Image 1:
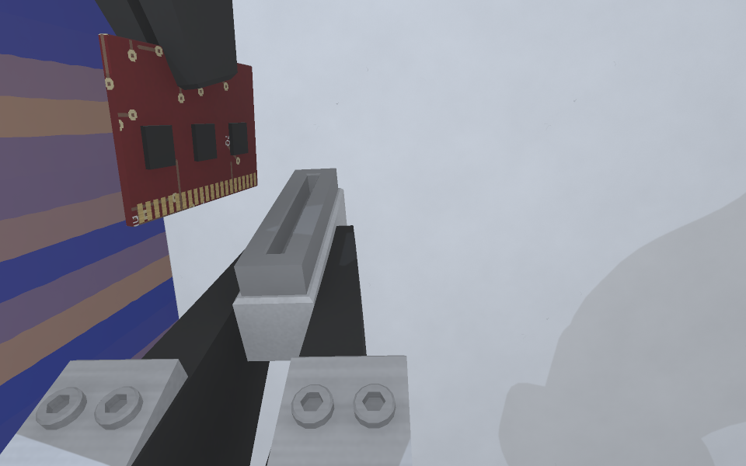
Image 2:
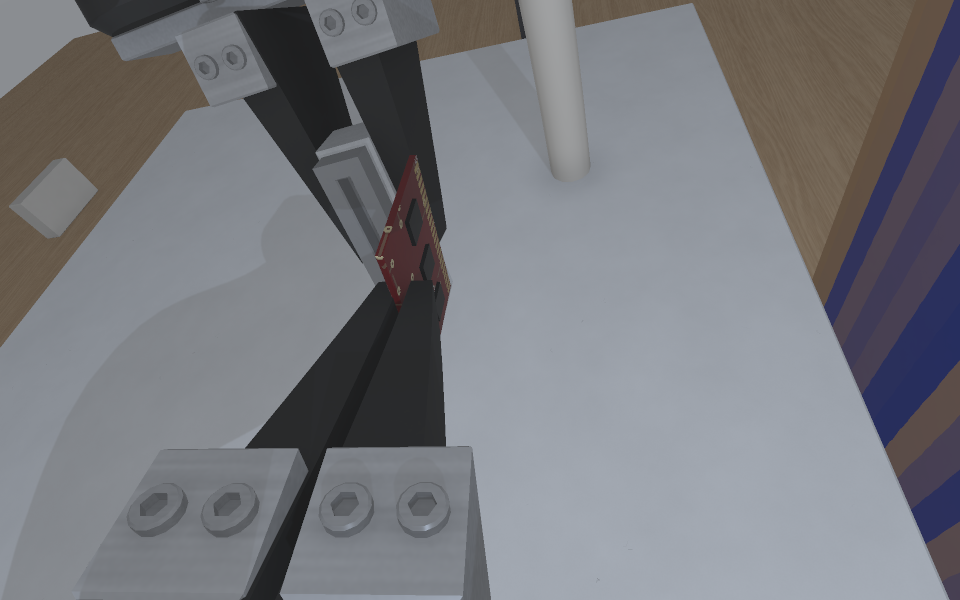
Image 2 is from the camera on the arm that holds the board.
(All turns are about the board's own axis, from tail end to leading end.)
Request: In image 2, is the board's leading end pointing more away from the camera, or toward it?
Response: Away
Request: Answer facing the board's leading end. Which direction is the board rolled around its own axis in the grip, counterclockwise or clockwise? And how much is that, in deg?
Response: Clockwise, 3°
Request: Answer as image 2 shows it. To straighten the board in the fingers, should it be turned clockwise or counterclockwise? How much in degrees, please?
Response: Clockwise, 3°
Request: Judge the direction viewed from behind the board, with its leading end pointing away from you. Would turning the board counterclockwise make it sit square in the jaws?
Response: No
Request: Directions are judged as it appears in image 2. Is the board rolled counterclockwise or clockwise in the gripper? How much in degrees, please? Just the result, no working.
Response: Counterclockwise, 3°
